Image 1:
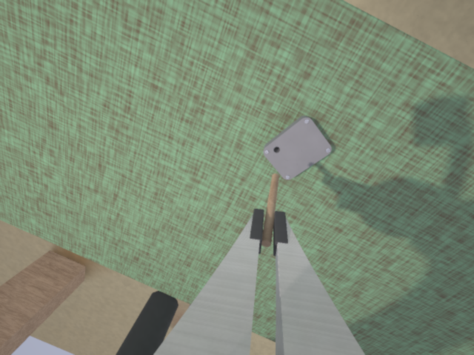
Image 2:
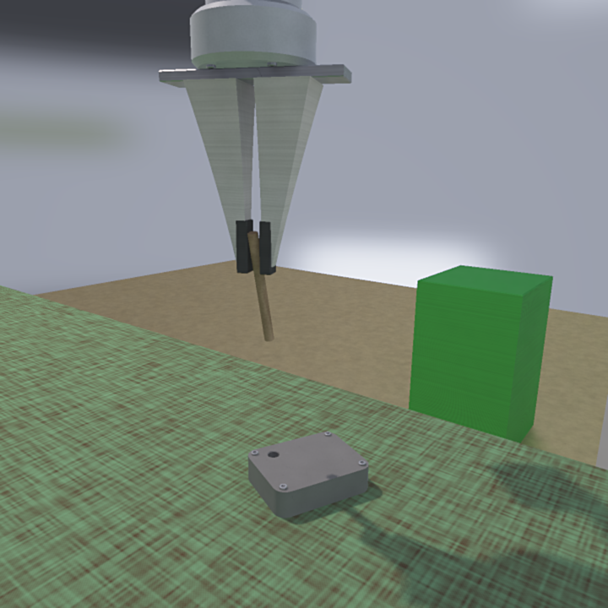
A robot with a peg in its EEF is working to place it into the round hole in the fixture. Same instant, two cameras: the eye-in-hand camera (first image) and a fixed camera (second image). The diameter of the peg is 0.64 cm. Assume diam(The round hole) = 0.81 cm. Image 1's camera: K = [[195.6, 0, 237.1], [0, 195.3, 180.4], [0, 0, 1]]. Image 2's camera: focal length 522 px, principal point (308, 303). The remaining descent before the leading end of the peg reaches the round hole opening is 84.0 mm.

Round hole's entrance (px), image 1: (276, 149)
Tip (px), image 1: (275, 176)
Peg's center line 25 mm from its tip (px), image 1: (273, 194)
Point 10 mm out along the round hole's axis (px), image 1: (276, 152)
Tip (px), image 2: (269, 339)
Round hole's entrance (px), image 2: (273, 454)
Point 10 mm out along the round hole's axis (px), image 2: (273, 441)
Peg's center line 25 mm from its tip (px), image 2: (264, 304)
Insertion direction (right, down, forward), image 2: [-0.01, 0.97, 0.25]
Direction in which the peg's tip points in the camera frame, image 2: [0.10, 0.90, 0.42]
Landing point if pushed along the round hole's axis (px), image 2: (269, 454)
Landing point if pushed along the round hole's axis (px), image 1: (274, 150)
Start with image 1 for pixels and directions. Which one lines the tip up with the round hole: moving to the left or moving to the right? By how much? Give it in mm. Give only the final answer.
Right, 2.6 mm
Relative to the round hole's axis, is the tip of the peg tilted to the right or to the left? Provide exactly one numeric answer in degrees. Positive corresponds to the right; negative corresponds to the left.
6
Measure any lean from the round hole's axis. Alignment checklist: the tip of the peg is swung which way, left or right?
right
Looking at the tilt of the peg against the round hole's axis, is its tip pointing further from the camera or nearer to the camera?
Nearer
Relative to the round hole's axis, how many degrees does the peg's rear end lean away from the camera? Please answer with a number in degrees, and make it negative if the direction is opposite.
11
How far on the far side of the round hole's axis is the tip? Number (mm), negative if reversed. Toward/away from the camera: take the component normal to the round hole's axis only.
0.6
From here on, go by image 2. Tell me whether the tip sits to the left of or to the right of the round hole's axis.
Left
